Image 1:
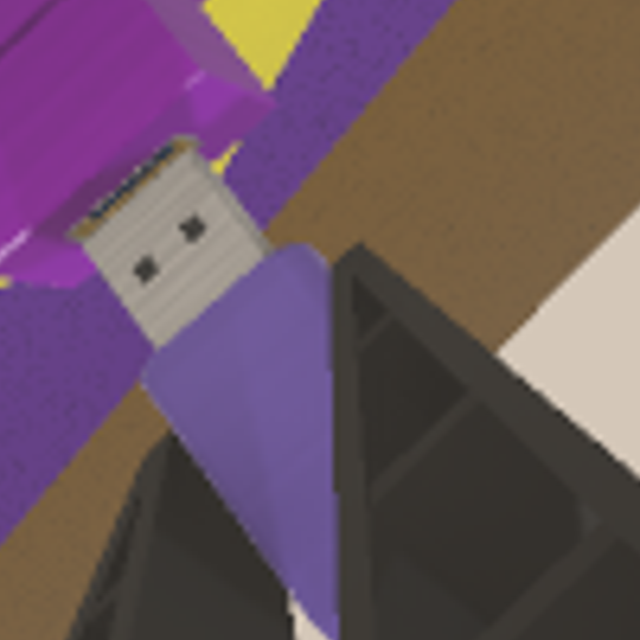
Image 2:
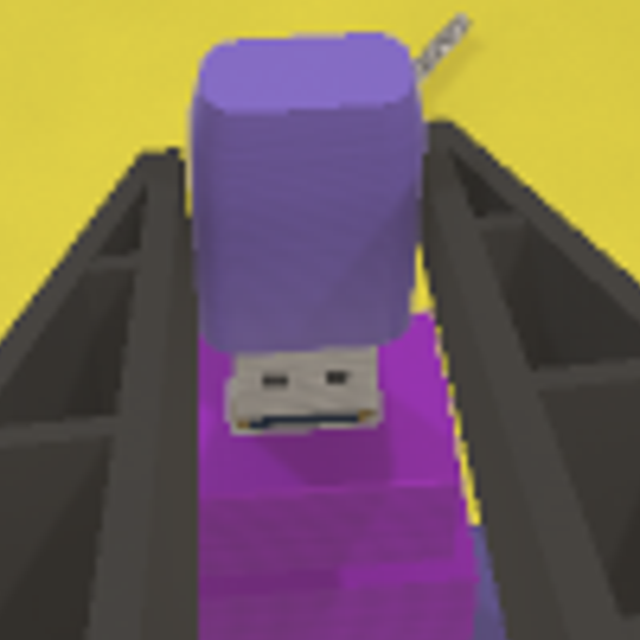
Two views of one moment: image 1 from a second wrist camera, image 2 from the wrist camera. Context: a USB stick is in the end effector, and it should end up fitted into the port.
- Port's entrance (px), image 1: (134, 189)
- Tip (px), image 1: (141, 199)
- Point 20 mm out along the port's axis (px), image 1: (274, 376)
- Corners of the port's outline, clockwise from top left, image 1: (69, 234), (176, 137), (198, 144), (93, 239)
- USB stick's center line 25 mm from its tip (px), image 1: (318, 437)
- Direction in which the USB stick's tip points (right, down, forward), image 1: [-0.58, -0.73, 0.36]
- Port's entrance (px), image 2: (303, 401)
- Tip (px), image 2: (303, 393)
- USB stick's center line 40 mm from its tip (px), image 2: (306, 90)
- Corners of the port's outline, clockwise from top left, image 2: (232, 382), (370, 373), (376, 420), (235, 430)
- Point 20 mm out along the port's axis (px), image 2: (303, 262)
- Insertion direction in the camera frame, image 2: [0.01, 0.74, 0.68]
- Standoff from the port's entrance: 1 mm
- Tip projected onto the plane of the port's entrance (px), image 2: (303, 400)
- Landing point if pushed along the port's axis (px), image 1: (134, 189)
